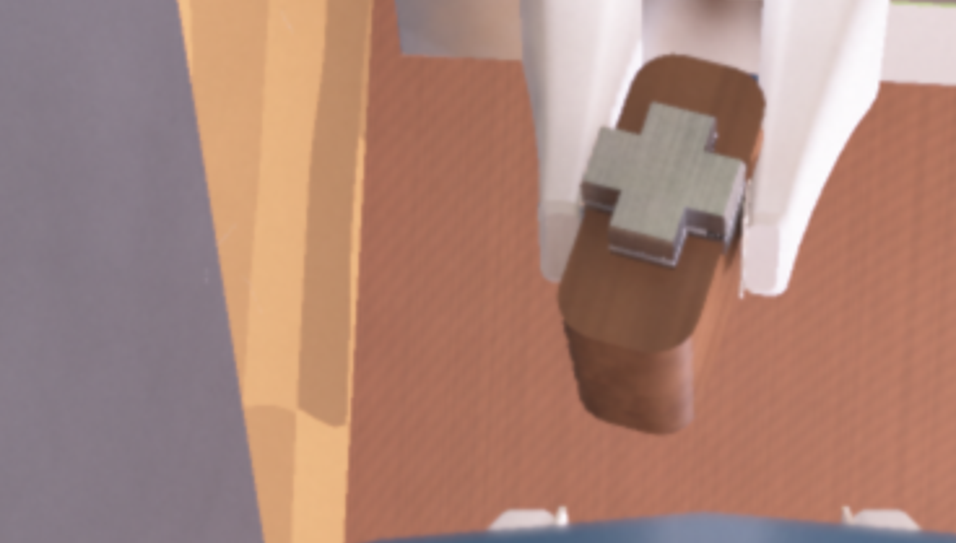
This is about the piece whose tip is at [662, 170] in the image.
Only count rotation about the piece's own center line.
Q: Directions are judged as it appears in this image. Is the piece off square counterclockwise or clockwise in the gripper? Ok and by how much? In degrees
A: Clockwise, 12°
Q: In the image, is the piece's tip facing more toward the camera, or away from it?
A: Toward
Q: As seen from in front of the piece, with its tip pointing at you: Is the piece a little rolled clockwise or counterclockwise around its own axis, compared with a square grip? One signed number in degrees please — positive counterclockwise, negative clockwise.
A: -12
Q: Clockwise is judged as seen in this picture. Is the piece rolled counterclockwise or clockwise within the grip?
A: Clockwise
